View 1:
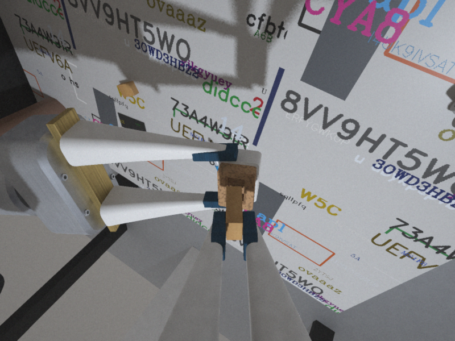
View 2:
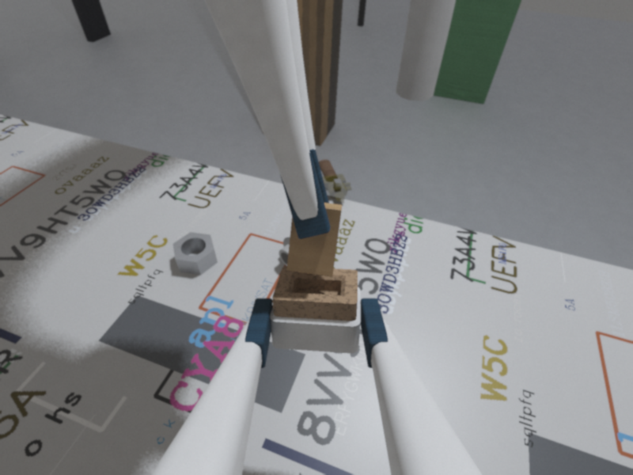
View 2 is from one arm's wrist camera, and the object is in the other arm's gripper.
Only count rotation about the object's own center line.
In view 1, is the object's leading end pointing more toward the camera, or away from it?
Away
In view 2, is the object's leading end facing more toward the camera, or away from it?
Away
